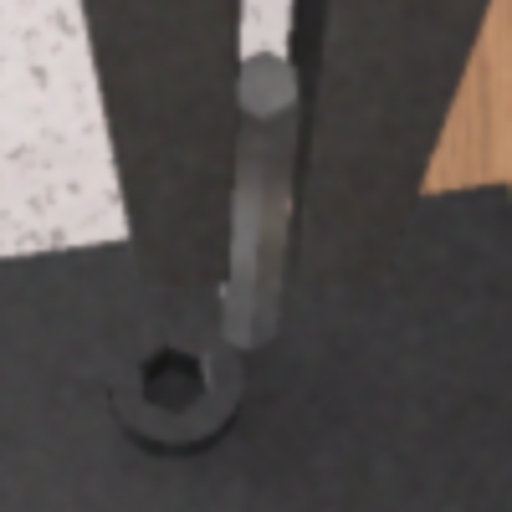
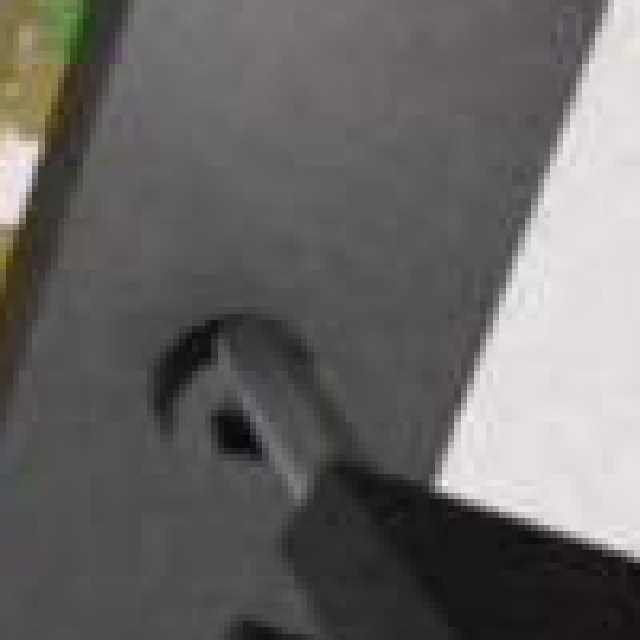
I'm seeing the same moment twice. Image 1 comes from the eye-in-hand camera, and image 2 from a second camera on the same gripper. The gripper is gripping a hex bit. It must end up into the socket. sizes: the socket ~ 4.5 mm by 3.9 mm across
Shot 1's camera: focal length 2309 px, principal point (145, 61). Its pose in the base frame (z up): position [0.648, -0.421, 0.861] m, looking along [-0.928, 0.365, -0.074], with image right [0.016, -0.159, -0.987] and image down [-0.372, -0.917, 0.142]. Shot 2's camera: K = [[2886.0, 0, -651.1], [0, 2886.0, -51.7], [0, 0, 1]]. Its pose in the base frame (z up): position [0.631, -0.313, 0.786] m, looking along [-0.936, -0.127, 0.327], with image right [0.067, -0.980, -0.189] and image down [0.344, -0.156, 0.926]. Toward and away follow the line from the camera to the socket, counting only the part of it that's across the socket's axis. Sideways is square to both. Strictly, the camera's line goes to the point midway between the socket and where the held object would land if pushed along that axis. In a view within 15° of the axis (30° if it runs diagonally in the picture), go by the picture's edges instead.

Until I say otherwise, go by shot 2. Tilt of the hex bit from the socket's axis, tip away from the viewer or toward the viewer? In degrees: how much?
1° toward
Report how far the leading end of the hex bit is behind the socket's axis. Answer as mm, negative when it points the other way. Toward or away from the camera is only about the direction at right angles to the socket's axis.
-5.4
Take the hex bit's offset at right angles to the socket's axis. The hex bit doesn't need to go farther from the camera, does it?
Yes, it does.
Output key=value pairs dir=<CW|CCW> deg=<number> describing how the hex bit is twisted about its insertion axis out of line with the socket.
dir=CW deg=9
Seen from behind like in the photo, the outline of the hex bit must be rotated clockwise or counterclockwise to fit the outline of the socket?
counterclockwise
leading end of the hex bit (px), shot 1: (248, 324)
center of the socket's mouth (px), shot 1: (175, 377)
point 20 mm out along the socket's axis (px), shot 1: (181, 274)
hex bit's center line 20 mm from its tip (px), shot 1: (256, 214)
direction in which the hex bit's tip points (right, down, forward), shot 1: [0.02, 0.42, 0.91]
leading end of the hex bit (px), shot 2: (249, 342)
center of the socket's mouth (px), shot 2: (254, 422)
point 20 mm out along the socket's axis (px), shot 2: (383, 630)
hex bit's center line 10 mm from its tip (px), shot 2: (309, 440)
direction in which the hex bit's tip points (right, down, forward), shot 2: [0.00, -0.36, 0.93]
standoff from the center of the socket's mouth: 1.6 mm
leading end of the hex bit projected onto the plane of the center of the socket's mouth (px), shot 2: (240, 328)
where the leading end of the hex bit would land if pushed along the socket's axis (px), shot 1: (247, 331)
